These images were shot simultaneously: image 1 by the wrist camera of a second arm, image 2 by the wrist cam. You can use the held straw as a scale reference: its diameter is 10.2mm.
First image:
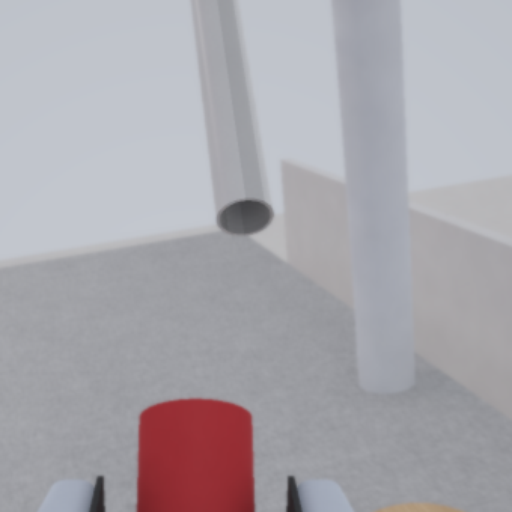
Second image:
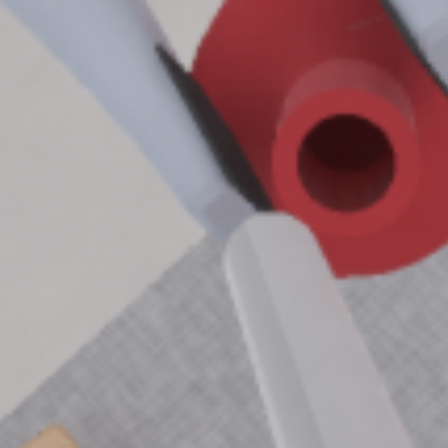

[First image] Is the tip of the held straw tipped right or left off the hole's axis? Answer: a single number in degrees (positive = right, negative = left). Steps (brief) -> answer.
Tip at [245, 217]
50 mm back along its center line: [218, 29]
If it were straight, that would be at [239, 6]
The difference has a component of 20.7 px left
At about 4.93 px/mm, that's 20.7 / 4.93 = 4.2 mm
Its back end leans asin(4.2 / 50) = 5° that way, so its tip points right
So: +5
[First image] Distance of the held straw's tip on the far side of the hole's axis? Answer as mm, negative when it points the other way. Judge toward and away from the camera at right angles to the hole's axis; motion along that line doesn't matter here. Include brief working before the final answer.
Tip at [245, 217], hole at [195, 419]
Gap along the axis ≈ 37.5 mm
Pushed straight in, it lands at [250, 417]
Its miss has a component of 1.6 px toward the camera
Scale that way ≈ 2.18 px/mm
Offset = 1.6 / 2.18 = 0.7 mm
So: -0.7
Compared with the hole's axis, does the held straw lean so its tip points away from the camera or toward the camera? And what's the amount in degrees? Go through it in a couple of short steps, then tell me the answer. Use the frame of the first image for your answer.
Tip at [245, 217]
50 mm back along its center line: [218, 29]
If it were straight, that would be at [239, 6]
The difference has a component of 20.0 px away from the camera
At about 3.9 px/mm, that's 20.0 / 3.9 = 5.1 mm
Its back end leans asin(5.1 / 50) = 6° that way, so its tip points toward the camera
So: Toward, 6°
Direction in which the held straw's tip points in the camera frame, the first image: [0.08, 0.87, -0.49]
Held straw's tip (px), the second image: [272, 260]
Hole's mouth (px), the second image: [346, 163]
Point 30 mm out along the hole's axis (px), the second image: [344, 208]
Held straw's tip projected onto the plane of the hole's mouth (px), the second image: [283, 197]
